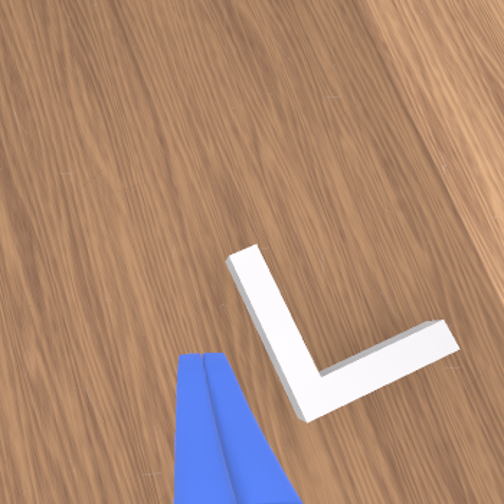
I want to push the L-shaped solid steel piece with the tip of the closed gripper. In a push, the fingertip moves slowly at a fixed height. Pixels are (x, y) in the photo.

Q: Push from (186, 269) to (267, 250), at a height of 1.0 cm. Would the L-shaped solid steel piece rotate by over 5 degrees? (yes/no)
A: yes
